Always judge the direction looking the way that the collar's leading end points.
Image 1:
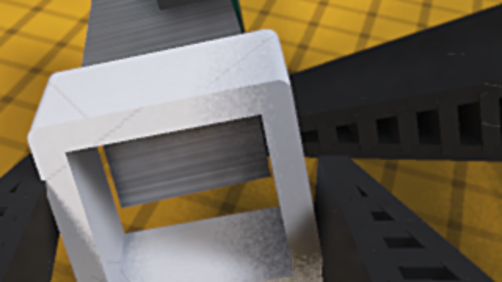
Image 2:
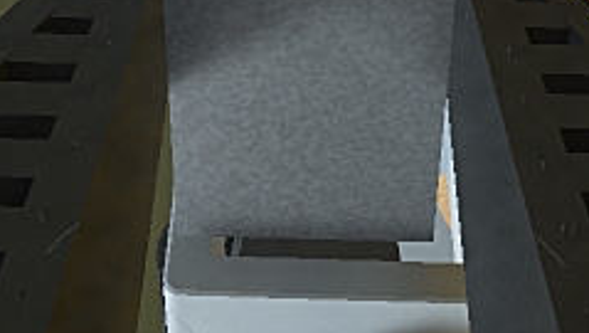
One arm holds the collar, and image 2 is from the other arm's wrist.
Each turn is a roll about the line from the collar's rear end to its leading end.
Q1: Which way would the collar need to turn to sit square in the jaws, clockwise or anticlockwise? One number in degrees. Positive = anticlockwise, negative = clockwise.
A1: -13
